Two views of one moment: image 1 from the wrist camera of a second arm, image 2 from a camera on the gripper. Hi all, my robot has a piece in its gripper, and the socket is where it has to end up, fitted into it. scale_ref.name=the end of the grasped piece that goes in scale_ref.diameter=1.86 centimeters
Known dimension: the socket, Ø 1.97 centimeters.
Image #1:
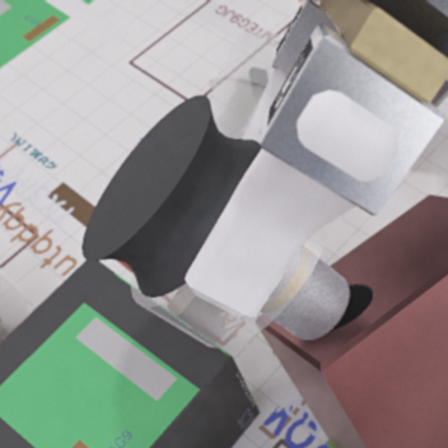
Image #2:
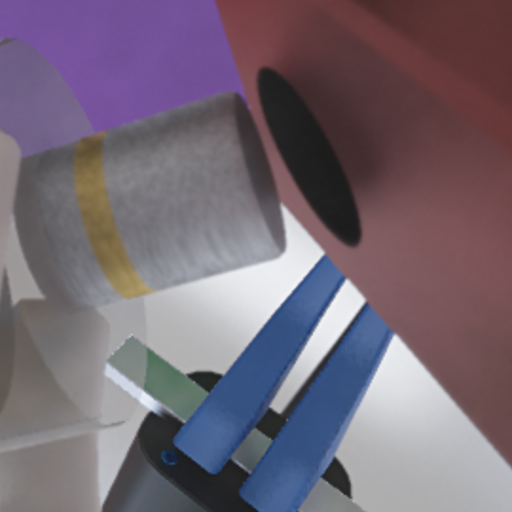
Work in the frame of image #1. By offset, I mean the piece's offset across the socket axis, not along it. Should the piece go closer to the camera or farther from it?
Farther
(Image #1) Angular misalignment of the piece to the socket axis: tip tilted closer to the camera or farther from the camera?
farther
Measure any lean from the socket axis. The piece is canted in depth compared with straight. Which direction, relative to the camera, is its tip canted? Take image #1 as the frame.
Away from the camera
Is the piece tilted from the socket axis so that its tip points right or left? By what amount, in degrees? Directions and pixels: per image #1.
20° right
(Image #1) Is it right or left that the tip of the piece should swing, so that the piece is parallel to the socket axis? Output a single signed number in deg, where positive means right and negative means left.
-20
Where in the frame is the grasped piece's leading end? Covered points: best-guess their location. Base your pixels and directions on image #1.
[322, 308]
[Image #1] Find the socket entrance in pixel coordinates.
[337, 307]
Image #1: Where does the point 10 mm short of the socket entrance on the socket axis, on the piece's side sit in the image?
[319, 276]
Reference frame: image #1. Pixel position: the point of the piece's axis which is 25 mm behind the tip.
[248, 253]
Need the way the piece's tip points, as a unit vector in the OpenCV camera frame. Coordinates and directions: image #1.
[0.65, 0.49, 0.58]
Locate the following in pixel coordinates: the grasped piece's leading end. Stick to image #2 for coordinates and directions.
[261, 172]
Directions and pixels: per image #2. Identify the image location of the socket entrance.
[306, 157]
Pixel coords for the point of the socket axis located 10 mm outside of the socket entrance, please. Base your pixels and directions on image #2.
[217, 203]
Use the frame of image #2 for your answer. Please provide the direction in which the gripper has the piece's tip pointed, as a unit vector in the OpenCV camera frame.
[0.90, -0.27, -0.34]
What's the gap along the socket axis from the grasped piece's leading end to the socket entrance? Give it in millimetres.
4 mm
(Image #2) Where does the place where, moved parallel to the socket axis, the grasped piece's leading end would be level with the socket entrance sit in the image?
[292, 156]
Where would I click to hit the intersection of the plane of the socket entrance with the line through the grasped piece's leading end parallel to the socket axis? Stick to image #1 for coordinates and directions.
[328, 320]
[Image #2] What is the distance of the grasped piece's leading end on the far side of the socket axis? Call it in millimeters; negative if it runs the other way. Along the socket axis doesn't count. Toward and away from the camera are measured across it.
+5
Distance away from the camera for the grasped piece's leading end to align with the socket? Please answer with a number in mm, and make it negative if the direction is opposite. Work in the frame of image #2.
-5
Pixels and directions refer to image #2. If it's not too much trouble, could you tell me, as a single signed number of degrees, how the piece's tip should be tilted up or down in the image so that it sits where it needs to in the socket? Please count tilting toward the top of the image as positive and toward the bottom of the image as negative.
+11°
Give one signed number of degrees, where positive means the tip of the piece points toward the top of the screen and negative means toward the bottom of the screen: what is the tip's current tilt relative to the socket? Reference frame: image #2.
-11
